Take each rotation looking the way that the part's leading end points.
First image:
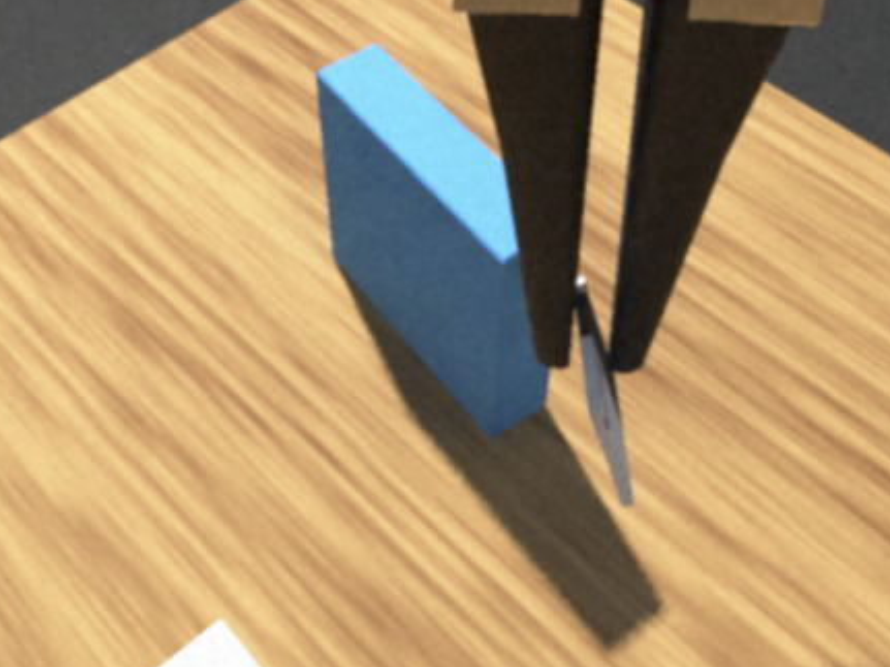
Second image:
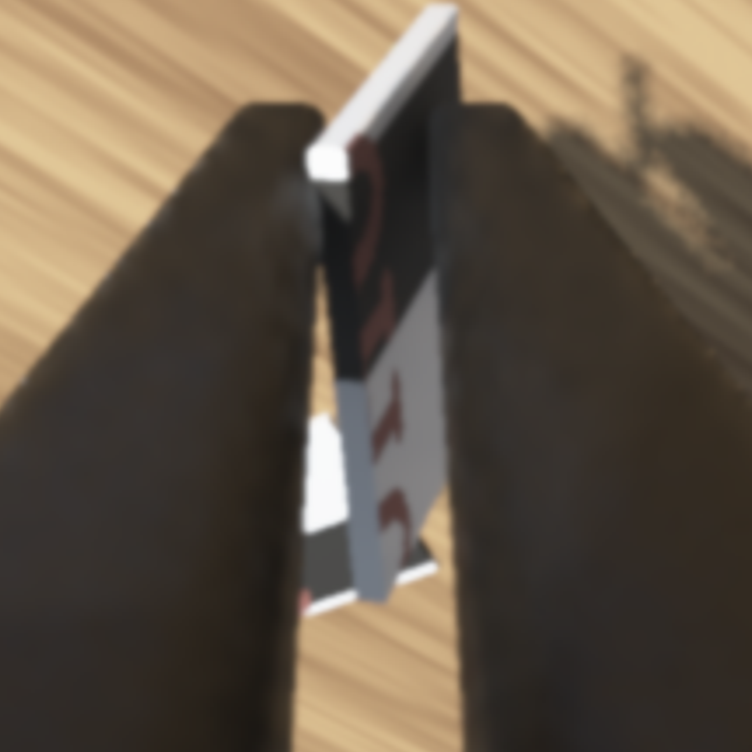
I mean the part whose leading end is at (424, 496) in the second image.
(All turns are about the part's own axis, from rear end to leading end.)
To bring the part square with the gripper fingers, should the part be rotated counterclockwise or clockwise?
Counterclockwise
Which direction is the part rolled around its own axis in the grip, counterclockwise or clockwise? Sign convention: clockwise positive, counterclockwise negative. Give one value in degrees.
+18
